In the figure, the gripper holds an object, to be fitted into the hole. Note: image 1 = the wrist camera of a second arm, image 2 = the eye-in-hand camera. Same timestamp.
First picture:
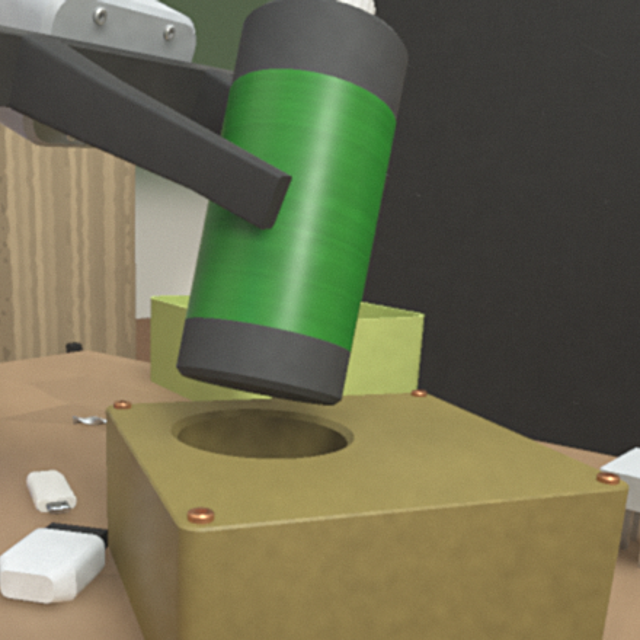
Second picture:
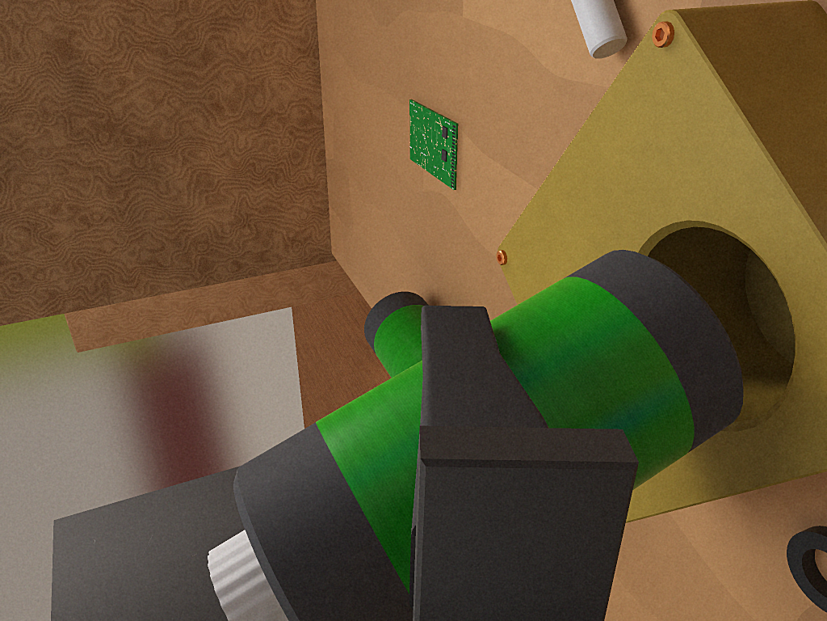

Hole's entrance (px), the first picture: (263, 431)
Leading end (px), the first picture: (257, 390)
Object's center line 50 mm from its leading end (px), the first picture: (289, 228)
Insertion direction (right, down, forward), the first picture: [-0.05, 0.96, 0.27]
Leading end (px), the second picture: (666, 335)
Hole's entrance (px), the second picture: (698, 326)
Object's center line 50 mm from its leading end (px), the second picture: (502, 437)
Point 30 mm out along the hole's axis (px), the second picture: (606, 353)
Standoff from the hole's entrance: 13 mm
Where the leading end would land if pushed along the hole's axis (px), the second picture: (704, 324)
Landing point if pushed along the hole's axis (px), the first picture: (256, 431)

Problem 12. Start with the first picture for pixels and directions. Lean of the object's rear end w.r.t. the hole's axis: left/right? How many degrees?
Right, 9 degrees

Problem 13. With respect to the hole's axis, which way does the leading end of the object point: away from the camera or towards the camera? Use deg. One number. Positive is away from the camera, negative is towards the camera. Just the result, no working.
-16

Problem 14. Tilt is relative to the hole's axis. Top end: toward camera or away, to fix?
toward

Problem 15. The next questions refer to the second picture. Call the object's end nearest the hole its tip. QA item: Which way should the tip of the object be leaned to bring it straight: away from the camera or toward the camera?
The tip should be leaned 11° away from the camera.

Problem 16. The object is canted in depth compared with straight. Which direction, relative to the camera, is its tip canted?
Toward the camera
